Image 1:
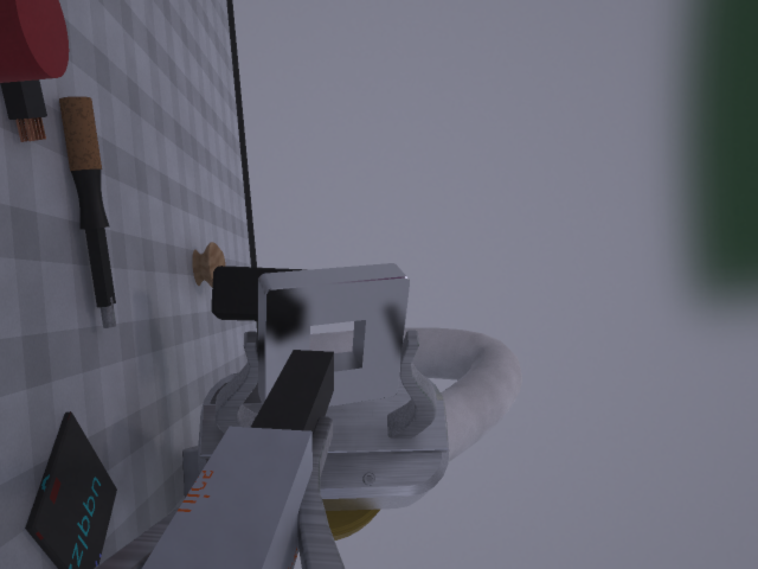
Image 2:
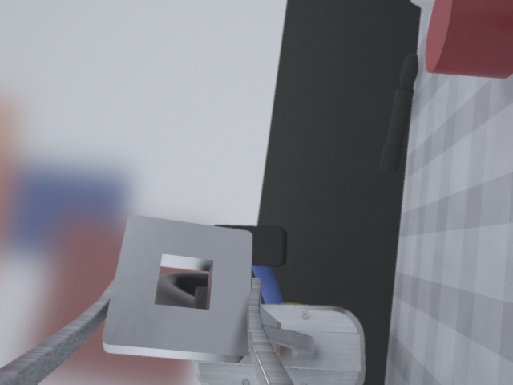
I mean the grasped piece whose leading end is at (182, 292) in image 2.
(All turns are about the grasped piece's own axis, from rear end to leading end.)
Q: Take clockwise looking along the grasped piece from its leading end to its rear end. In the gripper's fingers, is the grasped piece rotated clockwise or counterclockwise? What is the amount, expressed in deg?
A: 2° clockwise

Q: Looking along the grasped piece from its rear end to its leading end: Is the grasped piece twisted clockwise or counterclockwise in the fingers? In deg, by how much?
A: 2° counterclockwise

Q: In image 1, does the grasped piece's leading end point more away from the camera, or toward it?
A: Toward

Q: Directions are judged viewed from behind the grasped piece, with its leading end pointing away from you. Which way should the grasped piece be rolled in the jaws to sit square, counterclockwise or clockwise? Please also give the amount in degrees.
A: 2° clockwise

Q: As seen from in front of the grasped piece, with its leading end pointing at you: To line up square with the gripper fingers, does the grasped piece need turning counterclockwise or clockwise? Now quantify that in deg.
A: 2° counterclockwise
